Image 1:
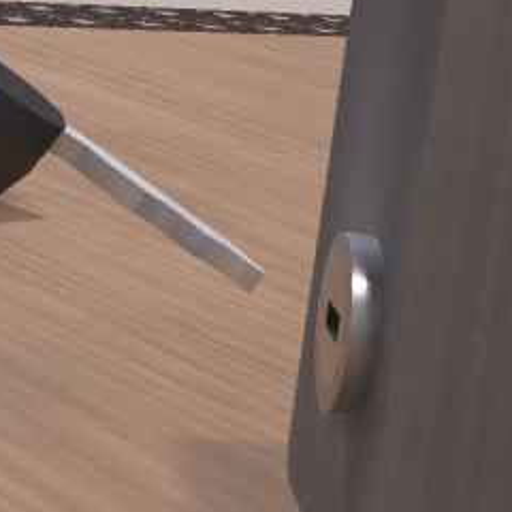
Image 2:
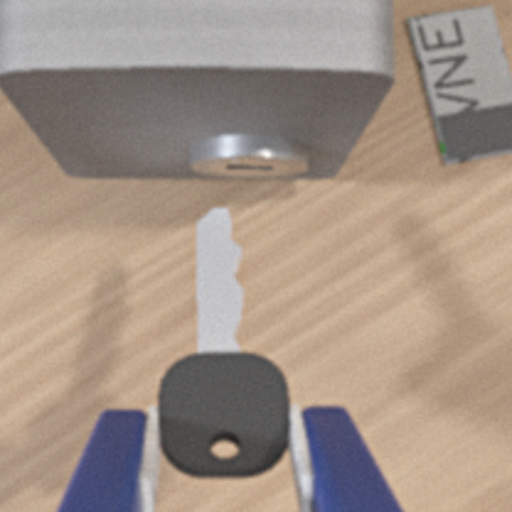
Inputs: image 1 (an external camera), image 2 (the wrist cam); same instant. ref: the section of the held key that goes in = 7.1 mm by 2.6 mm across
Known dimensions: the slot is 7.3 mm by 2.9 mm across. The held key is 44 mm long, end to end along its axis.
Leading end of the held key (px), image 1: (255, 281)
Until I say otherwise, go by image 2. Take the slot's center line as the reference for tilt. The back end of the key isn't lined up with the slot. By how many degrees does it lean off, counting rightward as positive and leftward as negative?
+1.7°
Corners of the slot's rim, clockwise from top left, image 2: (226, 165), (273, 166), (272, 169), (226, 168)
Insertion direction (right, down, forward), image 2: [0.01, -0.99, -0.10]
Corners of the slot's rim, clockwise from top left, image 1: (329, 298), (340, 317), (336, 345), (325, 325)
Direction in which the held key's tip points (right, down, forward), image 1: [0.77, 0.60, 0.23]
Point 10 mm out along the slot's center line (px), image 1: (237, 312)
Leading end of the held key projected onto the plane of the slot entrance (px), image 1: (329, 288)
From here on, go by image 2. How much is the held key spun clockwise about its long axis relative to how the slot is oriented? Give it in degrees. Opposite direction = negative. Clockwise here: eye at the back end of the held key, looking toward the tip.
0.0
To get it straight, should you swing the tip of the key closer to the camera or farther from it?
closer
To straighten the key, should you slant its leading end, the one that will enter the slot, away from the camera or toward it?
toward
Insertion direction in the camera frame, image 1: [0.97, 0.12, 0.19]
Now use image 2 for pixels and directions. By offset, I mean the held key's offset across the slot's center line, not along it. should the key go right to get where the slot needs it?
yes
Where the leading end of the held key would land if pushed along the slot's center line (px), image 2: (220, 164)
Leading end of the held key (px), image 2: (220, 213)
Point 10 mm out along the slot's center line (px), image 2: (248, 229)
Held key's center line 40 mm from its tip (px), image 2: (224, 443)
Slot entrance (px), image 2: (249, 167)
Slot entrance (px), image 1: (333, 321)
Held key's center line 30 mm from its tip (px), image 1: (25, 114)
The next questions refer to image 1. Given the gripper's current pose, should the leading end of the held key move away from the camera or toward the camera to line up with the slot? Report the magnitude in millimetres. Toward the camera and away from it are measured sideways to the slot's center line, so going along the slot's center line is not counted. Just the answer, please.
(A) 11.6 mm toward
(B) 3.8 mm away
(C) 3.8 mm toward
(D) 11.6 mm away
C
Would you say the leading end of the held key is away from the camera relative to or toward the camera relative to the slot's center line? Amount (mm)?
Away, 3.8 mm
